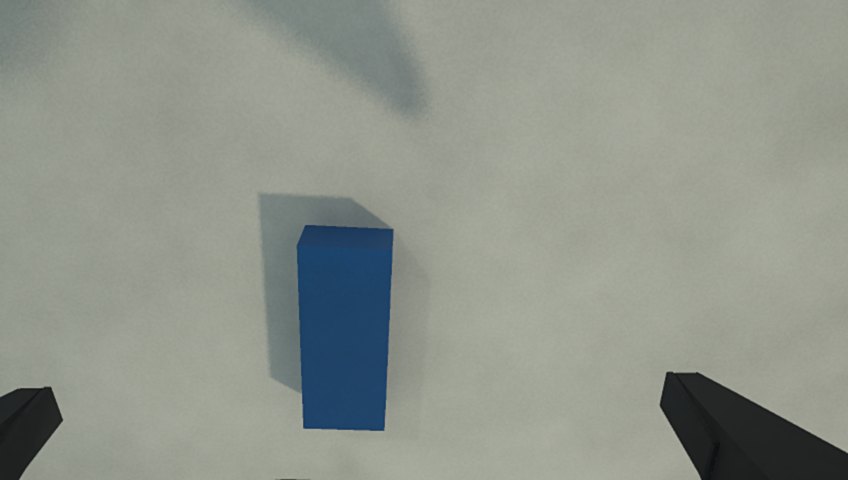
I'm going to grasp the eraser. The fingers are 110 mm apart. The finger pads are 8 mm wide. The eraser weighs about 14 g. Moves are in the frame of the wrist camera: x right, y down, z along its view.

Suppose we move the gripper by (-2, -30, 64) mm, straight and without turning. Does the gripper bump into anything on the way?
Yes
